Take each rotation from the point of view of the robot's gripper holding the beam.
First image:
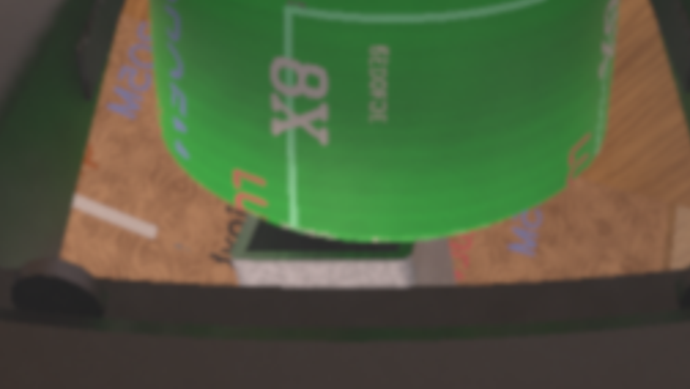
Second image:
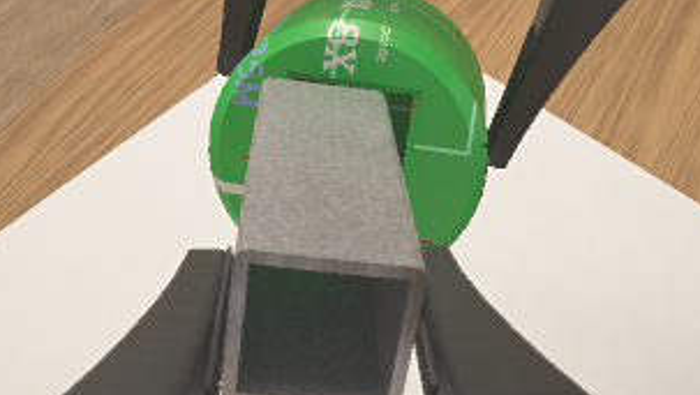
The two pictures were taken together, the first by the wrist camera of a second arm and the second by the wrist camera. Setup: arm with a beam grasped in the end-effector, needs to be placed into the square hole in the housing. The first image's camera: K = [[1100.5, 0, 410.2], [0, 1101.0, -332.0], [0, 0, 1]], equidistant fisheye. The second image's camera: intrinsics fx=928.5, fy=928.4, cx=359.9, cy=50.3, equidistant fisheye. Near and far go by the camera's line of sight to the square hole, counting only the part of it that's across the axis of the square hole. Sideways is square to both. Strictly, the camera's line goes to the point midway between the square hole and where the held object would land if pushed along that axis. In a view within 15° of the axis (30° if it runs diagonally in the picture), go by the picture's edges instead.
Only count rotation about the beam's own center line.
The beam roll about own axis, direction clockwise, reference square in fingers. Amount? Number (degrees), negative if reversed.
8.1
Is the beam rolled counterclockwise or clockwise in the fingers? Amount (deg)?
clockwise, 8.1 deg
